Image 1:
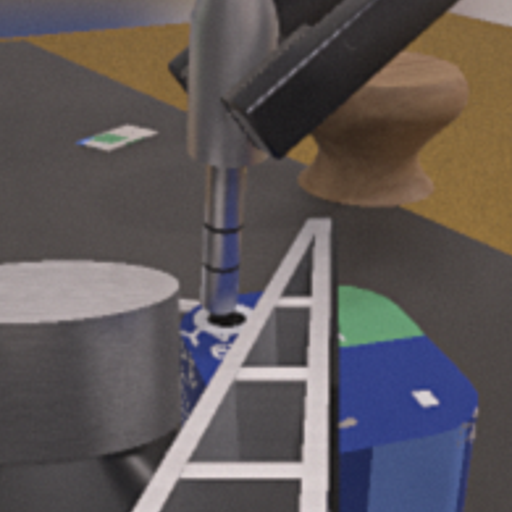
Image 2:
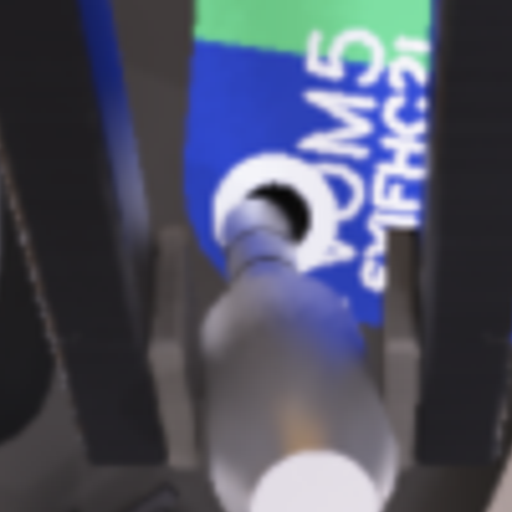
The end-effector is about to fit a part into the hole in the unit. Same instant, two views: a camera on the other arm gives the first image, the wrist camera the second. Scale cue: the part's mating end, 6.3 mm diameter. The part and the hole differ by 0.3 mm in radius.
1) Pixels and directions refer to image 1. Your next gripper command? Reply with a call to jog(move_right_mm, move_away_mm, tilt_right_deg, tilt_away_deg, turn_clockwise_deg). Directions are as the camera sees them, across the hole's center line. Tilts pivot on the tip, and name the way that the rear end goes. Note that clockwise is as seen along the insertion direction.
jog(1.4, -1.5, -3, 6, 0)
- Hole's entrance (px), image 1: (226, 319)
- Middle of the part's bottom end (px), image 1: (218, 308)
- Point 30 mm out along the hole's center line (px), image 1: (227, 153)
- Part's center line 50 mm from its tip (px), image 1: (234, 25)
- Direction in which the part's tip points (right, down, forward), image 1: [-0.11, 0.84, 0.52]
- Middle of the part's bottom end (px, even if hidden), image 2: (254, 229)
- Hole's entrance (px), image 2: (275, 217)
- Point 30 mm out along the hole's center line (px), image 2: (261, 339)
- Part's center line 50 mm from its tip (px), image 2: (304, 460)
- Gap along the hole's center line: 1 mm
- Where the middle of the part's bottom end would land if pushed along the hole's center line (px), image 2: (254, 225)
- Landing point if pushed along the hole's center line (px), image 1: (218, 315)
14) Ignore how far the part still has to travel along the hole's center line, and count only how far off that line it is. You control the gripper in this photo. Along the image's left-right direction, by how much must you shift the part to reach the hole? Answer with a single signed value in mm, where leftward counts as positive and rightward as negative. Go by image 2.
-2 mm
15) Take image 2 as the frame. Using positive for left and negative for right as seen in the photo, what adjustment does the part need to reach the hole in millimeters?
-2 mm
